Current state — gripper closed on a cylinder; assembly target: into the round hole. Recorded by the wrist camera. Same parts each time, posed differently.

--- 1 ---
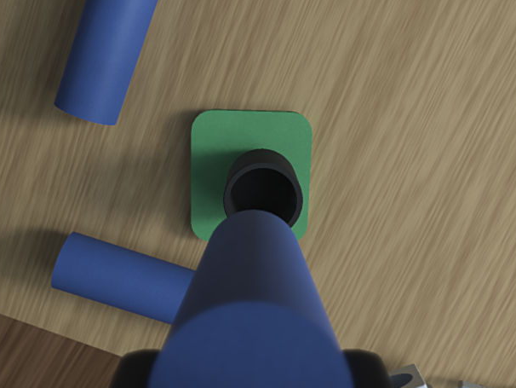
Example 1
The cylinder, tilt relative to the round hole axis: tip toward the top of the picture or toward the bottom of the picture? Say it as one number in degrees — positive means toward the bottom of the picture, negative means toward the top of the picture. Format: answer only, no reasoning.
+8
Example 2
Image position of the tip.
(253, 256)
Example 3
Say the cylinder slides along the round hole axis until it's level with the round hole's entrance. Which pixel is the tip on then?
(252, 200)

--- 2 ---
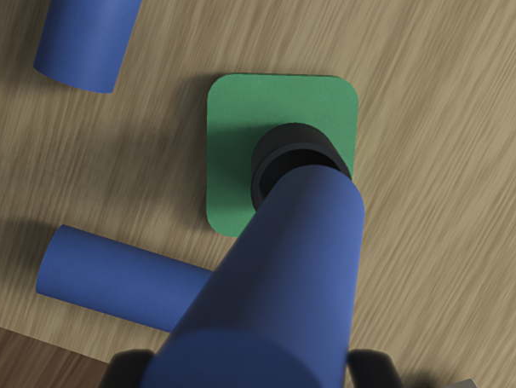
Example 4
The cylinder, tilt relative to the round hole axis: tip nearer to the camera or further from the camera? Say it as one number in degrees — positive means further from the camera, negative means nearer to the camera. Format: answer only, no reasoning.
+4
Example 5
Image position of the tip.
(315, 212)
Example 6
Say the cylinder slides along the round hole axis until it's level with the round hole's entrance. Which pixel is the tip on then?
(308, 191)

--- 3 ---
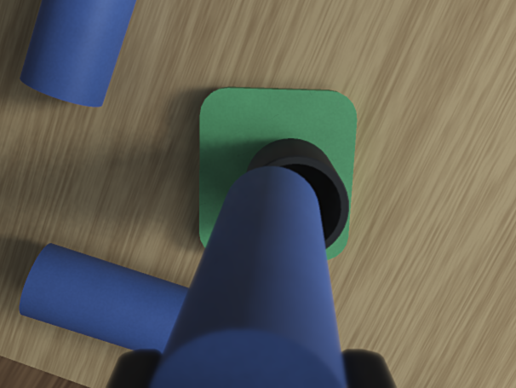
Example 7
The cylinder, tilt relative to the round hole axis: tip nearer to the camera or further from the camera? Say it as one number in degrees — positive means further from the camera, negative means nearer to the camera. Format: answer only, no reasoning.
-2
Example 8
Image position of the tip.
(271, 212)
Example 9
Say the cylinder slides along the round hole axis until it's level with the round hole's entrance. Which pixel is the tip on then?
(270, 204)
